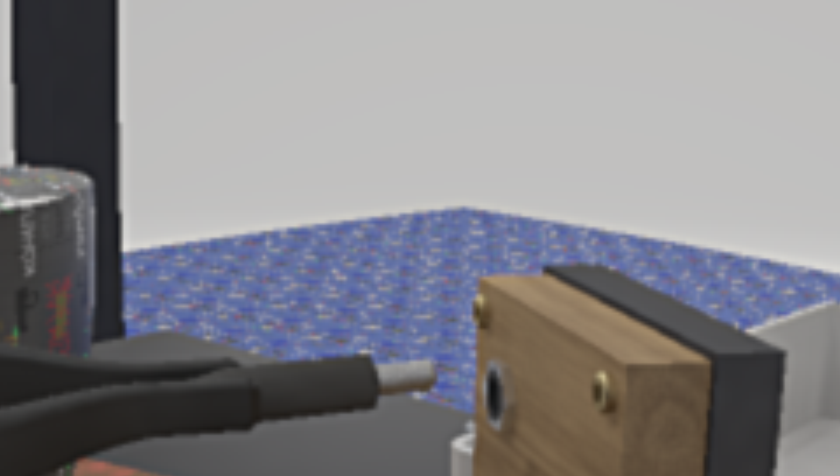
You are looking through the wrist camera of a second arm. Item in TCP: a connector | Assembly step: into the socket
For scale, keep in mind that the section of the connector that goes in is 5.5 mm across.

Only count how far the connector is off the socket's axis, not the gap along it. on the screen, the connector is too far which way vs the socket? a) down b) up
b
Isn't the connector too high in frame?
Yes
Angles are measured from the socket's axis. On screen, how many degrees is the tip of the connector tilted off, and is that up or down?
2°, up
